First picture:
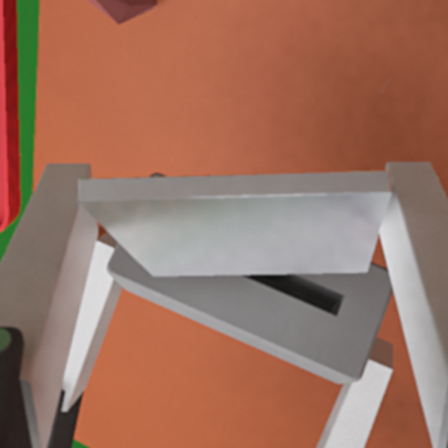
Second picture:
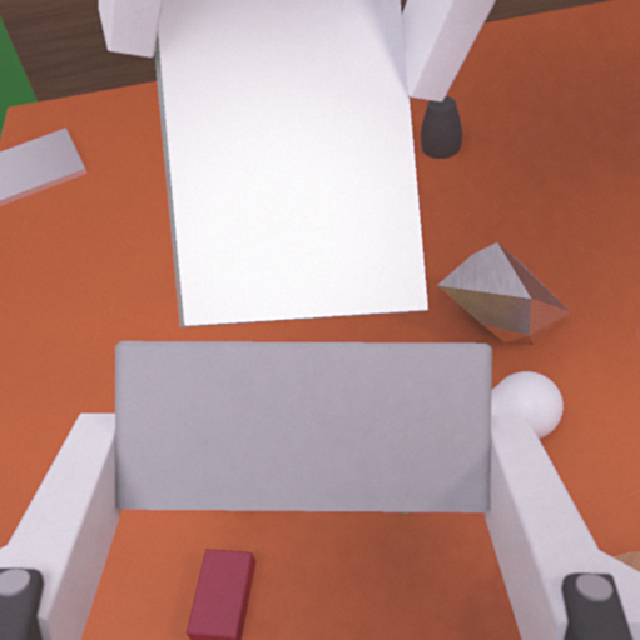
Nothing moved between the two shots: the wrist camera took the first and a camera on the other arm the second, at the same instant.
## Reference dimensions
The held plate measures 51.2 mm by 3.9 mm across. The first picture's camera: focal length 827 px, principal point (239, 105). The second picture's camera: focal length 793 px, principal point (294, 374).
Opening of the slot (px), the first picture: (240, 263)
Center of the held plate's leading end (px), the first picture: (258, 266)
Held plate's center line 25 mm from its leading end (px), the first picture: (251, 243)
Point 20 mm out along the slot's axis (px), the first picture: (240, 249)
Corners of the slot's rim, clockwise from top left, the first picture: (148, 211), (344, 295), (336, 316), (138, 231)
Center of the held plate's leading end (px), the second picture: (310, 318)
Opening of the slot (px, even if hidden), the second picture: (286, 343)
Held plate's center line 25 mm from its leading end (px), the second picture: (298, 190)
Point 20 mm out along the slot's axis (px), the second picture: (286, 241)
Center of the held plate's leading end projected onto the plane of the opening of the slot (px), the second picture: (310, 343)
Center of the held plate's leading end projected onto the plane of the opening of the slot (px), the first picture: (258, 269)
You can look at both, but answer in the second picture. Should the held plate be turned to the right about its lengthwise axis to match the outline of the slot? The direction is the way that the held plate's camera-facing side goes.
No
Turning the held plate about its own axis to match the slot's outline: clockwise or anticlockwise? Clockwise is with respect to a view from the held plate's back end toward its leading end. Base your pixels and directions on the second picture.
Clockwise
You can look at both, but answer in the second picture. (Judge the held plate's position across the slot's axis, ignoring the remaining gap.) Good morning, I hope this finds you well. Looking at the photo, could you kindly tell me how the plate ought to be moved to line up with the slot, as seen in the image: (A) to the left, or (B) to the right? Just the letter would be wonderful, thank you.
A
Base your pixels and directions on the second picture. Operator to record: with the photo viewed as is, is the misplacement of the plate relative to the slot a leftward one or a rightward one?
Rightward
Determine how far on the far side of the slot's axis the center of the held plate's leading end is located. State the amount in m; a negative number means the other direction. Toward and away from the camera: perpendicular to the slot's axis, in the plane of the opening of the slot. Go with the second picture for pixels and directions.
0.0002
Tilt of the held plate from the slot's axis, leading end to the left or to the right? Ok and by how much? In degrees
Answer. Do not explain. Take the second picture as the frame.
6 degrees right
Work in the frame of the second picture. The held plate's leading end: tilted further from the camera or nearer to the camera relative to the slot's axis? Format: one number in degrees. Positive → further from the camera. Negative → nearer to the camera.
-1
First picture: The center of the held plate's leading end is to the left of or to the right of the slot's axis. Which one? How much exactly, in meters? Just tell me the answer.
0.0044 m right
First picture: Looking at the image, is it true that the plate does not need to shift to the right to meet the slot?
Yes
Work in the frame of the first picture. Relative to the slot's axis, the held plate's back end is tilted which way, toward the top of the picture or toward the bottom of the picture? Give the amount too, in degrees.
3 degrees up
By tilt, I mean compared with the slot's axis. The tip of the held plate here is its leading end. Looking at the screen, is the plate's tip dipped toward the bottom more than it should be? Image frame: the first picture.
Yes
